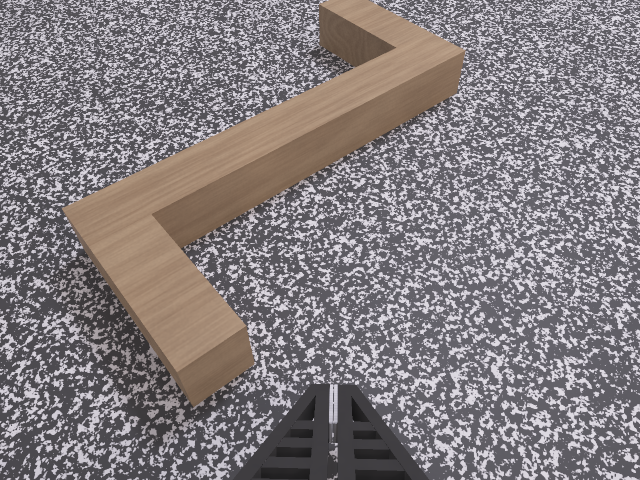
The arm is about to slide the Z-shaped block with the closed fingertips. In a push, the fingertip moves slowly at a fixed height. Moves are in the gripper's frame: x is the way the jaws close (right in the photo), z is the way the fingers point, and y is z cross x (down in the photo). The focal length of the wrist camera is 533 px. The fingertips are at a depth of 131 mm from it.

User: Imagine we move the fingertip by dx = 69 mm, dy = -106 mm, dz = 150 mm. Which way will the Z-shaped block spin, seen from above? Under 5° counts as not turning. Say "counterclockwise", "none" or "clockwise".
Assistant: none

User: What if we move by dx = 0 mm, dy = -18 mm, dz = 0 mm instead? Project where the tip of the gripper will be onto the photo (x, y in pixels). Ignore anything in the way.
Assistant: [334, 324]

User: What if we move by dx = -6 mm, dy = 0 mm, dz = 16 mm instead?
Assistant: [310, 363]

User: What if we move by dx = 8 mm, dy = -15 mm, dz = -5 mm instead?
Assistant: [367, 347]

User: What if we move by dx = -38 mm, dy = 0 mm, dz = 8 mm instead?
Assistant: [190, 374]

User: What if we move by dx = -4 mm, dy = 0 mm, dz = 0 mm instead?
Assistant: [317, 393]
